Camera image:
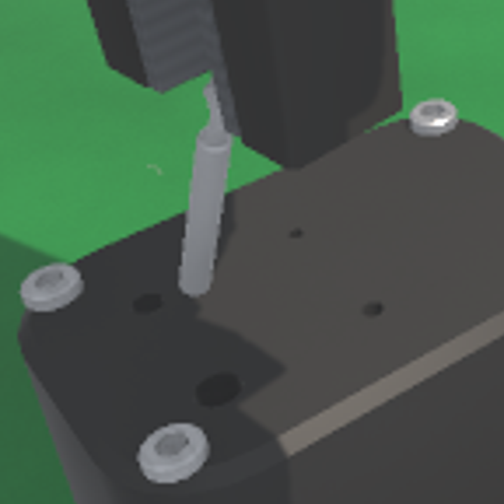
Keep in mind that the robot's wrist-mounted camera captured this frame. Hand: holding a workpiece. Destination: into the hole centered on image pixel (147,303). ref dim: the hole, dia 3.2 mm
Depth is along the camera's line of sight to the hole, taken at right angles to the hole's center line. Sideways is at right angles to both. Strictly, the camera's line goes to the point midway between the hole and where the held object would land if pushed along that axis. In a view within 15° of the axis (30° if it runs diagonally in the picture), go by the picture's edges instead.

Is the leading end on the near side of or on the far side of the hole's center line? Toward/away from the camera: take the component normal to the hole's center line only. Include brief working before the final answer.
Leading end at (194, 284), hole at (147, 303)
Gap along the axis ≈ 4.3 mm
Pushed straight in, it lands at (203, 316)
Its miss has a component of 28.6 px to the near side
Scale that way ≈ 5.94 px/mm
Offset = 28.6 / 5.94 = 4.8 mm
Answer: near side
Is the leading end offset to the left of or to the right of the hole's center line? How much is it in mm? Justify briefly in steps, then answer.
Leading end at (194, 284), hole at (147, 303)
Gap along the axis ≈ 4.3 mm
Pushed straight in, it lands at (203, 316)
Its miss has a component of 49.9 px right
Scale that way ≈ 10.45 px/mm
Offset = 49.9 / 10.45 = 4.8 mm
Answer: right, 4.8 mm
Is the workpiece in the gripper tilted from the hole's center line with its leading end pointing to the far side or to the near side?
far side
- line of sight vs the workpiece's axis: 30 degrees
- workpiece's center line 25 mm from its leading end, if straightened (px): (140, 78)
